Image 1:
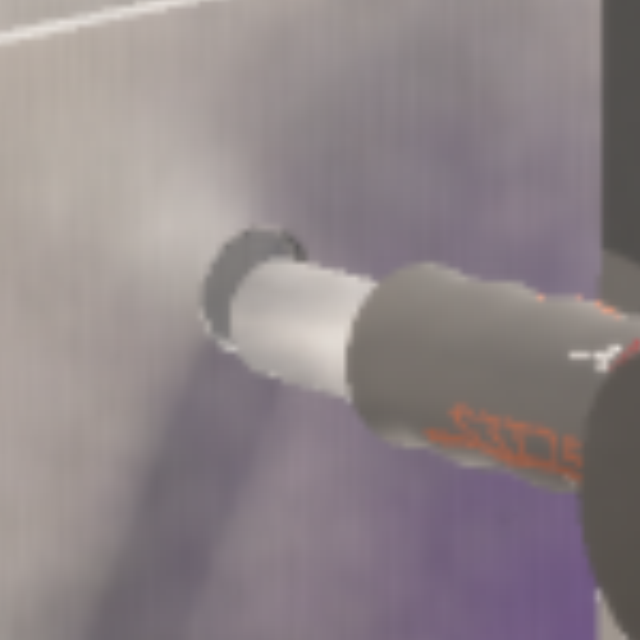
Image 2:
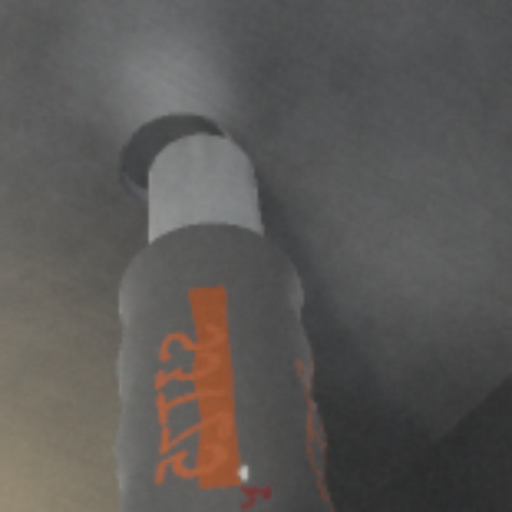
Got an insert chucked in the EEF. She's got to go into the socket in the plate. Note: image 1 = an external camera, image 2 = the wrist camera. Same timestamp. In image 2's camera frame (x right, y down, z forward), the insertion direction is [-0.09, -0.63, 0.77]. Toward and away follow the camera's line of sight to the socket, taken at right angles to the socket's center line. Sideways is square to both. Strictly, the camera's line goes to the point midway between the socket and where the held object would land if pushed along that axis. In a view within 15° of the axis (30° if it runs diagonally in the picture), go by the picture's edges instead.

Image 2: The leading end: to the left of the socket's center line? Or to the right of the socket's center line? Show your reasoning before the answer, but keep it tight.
Leading end at [201, 179], socket at [177, 164]
Gap along the axis ≈ 1.6 mm
Pushed straight in, it lands at [198, 168]
Its miss has a component of 19.5 px right
Scale that way ≈ 12.06 px/mm
Offset = 19.5 / 12.06 = 1.6 mm
=> Right
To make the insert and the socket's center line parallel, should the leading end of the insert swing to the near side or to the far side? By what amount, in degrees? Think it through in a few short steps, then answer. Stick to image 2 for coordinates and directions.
Leading end at [201, 179]
30 mm back along its center line: [217, 408]
If it were straight, that would be at [270, 441]
The difference has a component of 40.5 px to the near side
At about 10.47 px/mm, that's 40.5 / 10.47 = 3.9 mm
Its back end leans asin(3.9 / 30) = 7° that way, so its leading end points to the far side
=> 7° to the near side
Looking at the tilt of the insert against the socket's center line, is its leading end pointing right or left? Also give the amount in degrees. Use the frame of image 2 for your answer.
5° right
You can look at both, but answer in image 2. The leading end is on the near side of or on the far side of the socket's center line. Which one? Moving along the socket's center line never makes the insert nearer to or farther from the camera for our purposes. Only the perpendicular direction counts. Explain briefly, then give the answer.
Image 2: leading end at [201, 179], socket at [177, 164]
Image 1: leading end at [274, 316], socket at [255, 289]
Let g be the gap along the axis, d the offset away from image 2's camera, and s the offset to the right in image 2
s ≈ 1.6 mm
In image 2 it looks 1.6 mm out along the axis: 0.59 g + 0.81 d - 0.01 s = 1.6
In image 1 it looks 1.1 mm across the axis (down is positive): 0.99 d + 0.11 s = 1.1
Solving: g = 1.5 mm, d = 0.9 mm
=> Far side
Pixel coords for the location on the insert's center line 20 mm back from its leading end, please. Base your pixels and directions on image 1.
[439, 360]
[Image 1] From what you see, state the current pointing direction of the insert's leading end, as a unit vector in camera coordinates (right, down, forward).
[-0.48, -0.02, 0.87]
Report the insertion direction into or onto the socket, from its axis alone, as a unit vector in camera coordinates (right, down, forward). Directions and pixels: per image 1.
[-0.48, -0.18, 0.86]
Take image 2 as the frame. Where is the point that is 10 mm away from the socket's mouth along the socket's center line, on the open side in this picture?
[195, 238]
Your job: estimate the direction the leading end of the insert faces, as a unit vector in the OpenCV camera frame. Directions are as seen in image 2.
[0.03, -0.55, 0.83]
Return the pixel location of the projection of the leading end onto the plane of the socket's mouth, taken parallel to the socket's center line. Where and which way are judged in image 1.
[262, 309]
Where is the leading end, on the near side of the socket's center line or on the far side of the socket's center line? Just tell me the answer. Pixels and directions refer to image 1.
Far side
